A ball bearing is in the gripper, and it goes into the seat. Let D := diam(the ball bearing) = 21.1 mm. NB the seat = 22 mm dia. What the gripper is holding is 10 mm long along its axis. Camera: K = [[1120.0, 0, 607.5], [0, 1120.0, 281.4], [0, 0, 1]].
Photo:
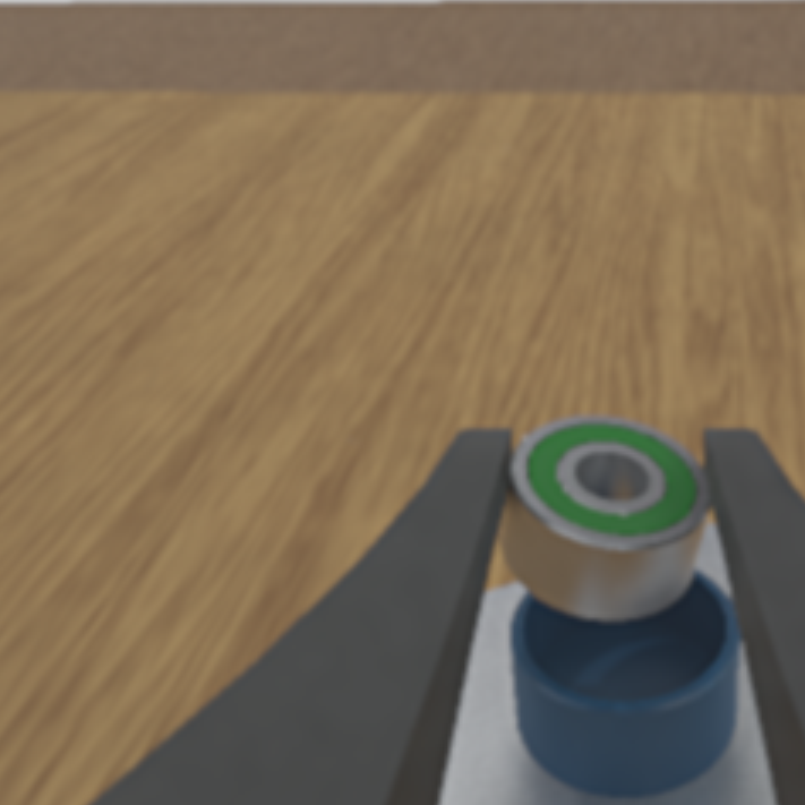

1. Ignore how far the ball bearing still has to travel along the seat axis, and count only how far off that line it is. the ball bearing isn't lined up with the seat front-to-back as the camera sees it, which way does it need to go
forward, toward the camera

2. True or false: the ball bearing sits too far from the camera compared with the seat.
True

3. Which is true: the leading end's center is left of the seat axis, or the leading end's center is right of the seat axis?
Left

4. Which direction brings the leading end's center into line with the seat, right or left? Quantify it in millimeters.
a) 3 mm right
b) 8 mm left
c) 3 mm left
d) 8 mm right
a

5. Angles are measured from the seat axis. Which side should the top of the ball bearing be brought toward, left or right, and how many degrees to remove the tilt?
Left, 10°

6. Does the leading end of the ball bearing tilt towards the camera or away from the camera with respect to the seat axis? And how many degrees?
Away, 4°
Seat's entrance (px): (624, 622)
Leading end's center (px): (597, 545)
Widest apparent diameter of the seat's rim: 205 px
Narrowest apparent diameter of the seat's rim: 144 px
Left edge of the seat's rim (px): (522, 625)
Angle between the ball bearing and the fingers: 72°
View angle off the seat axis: 48°
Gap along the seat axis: 8 mm
